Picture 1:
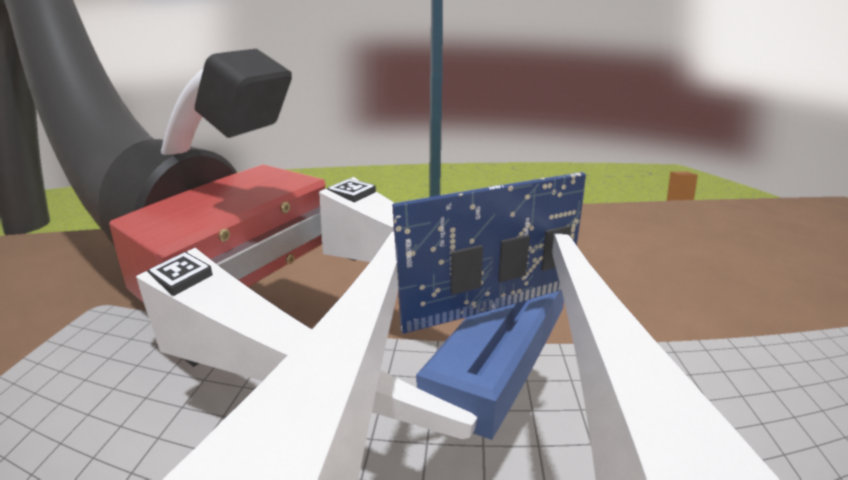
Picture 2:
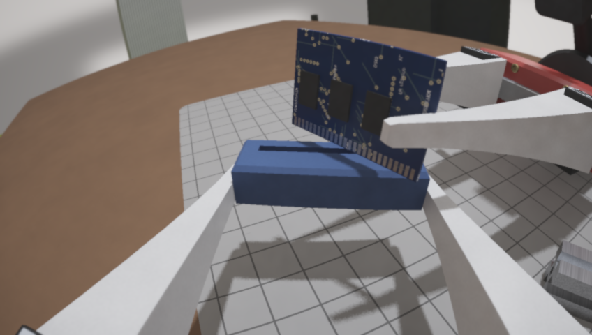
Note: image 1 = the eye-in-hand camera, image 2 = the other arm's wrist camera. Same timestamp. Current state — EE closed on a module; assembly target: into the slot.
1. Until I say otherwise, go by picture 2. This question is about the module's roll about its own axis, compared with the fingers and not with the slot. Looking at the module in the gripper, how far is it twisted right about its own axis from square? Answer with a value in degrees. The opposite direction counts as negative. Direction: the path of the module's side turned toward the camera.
26

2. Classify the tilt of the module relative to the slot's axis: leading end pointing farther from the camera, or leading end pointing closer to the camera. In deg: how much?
closer, 3°

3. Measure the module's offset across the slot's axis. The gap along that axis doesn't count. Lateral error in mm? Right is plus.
4.5 mm

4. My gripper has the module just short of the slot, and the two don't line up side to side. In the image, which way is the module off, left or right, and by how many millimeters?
Right, 4.5 mm

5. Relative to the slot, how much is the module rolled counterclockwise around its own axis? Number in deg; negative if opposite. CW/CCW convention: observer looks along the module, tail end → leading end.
-40

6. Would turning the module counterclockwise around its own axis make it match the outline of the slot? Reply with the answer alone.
yes

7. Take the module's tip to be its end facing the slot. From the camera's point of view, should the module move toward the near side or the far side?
Toward the far side.

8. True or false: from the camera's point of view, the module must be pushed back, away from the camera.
True

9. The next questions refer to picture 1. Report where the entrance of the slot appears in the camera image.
(513, 317)

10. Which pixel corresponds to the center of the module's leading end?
(492, 308)

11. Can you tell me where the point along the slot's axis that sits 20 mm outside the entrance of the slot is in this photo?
(517, 255)

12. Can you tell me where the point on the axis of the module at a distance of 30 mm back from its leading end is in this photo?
(497, 213)

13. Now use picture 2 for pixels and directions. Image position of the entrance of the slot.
(334, 150)

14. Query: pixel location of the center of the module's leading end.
(347, 148)

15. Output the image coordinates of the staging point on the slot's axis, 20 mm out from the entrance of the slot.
(337, 99)

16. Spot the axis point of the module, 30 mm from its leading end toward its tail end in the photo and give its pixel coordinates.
(359, 62)

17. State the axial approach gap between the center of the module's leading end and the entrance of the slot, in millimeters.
3.9 mm

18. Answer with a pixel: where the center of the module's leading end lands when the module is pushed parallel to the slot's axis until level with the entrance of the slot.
(347, 158)

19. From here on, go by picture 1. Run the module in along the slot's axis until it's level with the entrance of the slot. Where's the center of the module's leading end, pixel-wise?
(491, 320)

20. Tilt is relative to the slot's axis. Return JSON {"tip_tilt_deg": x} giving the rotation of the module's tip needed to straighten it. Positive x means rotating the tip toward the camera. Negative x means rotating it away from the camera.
{"tip_tilt_deg": 5}

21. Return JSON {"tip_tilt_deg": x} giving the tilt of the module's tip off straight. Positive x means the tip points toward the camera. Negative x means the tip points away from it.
{"tip_tilt_deg": -5}
